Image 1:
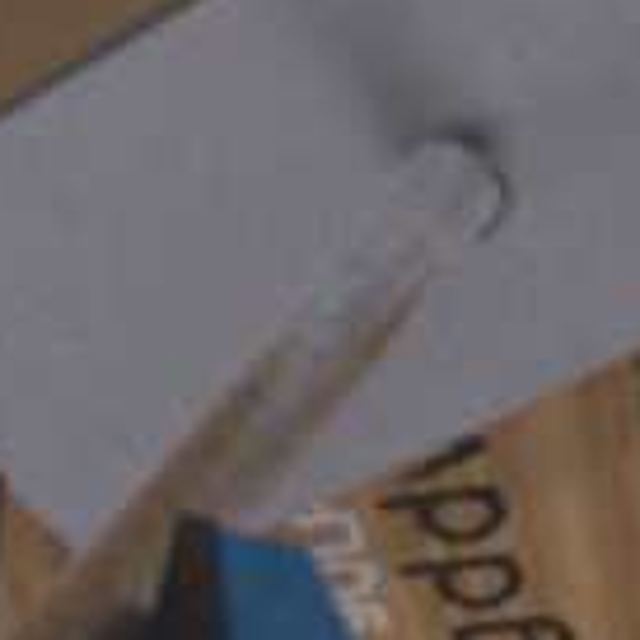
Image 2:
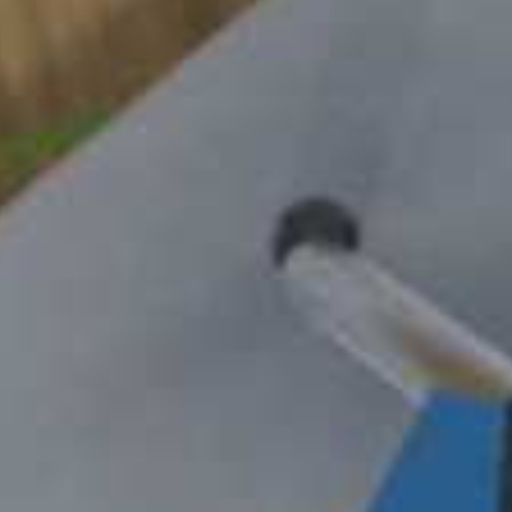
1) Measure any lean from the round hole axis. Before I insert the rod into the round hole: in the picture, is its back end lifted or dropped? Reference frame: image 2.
Dropped
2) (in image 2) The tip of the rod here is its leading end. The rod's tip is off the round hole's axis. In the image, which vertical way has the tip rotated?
Up
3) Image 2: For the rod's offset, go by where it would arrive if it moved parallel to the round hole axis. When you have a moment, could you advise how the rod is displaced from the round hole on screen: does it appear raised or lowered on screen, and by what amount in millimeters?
Lowered, 2.6 mm
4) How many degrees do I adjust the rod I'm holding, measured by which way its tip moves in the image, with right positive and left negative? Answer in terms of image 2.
23.5°
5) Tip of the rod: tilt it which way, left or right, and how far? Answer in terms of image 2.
23.5° to the right
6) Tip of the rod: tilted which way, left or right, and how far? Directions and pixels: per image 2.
23.5° to the left
